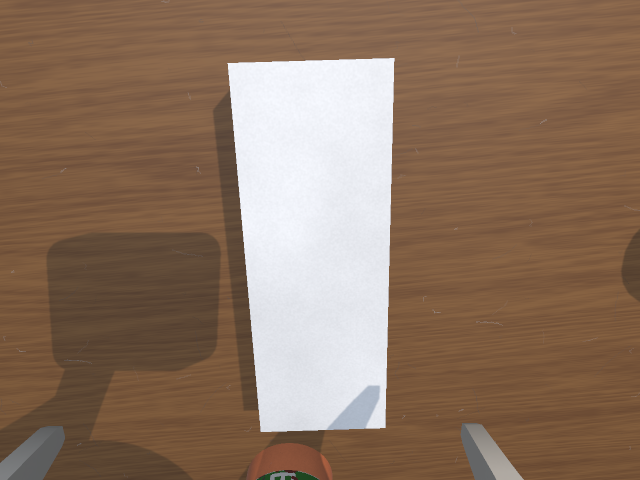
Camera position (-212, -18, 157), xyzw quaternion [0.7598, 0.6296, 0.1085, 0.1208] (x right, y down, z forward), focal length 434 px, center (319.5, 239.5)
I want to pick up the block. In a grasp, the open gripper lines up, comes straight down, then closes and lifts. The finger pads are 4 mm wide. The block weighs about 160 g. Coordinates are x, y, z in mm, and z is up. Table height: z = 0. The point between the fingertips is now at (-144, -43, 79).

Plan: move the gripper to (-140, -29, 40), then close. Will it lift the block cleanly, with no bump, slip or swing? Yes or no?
No

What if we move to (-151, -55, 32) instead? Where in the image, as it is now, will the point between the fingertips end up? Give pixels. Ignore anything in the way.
(237, 313)

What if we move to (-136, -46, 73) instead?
(262, 440)

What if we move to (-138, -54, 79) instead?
(222, 458)

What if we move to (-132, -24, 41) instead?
(343, 364)

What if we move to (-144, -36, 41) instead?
(298, 336)

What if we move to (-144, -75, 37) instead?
(179, 350)

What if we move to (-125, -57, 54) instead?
(240, 426)
